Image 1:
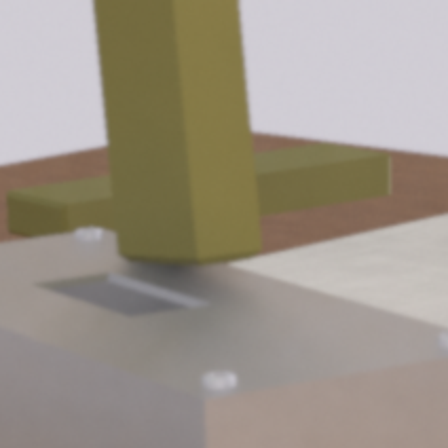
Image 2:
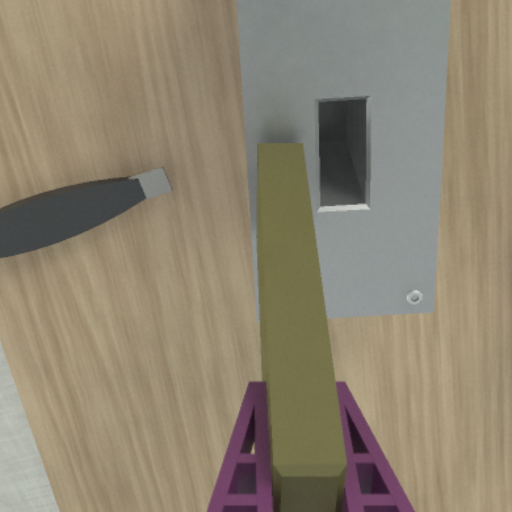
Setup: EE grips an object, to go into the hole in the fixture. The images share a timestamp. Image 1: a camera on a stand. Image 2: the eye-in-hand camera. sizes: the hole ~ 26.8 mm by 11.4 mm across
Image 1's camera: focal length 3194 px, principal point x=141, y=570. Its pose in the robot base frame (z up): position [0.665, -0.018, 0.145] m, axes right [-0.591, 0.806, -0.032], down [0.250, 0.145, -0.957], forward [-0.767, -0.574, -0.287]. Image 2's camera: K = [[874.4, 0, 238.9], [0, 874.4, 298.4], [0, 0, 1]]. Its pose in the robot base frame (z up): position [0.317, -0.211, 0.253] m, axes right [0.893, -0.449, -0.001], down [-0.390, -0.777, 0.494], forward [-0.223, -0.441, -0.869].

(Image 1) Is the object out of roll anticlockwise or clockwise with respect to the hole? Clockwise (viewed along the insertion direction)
clockwise
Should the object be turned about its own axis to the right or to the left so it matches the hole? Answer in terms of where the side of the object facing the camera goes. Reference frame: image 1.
right
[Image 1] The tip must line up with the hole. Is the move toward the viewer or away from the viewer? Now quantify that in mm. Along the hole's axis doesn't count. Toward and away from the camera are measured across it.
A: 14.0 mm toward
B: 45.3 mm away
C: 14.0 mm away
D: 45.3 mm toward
A
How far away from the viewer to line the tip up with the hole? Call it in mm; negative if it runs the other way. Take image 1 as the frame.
-14.0
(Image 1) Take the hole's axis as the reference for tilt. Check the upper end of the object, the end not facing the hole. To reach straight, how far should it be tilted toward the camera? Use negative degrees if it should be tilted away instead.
7°
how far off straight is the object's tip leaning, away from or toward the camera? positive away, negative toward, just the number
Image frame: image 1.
-7°
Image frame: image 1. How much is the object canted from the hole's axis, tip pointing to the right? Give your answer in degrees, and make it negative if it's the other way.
4
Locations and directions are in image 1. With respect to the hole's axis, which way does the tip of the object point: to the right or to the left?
right
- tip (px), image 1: x=189, y=260
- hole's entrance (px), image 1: x=119, y=293
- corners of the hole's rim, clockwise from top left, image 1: x=39, y=284, x=106, y=274, x=202, y=303, x=132, y=314
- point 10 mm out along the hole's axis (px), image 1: x=117, y=225
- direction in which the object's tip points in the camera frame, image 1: [0.10, 0.98, 0.17]
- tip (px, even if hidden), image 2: x=278, y=188
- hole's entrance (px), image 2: x=343, y=155
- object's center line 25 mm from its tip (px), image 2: x=283, y=245
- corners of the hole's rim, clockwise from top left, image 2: x=318, y=103, x=367, y=100, x=366, y=205, x=320, y=208
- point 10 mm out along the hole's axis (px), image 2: x=347, y=171
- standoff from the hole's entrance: 1.8 mm
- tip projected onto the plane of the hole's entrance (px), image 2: x=278, y=185
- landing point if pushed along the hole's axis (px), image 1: x=189, y=272
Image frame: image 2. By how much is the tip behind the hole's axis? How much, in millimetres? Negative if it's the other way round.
4.3
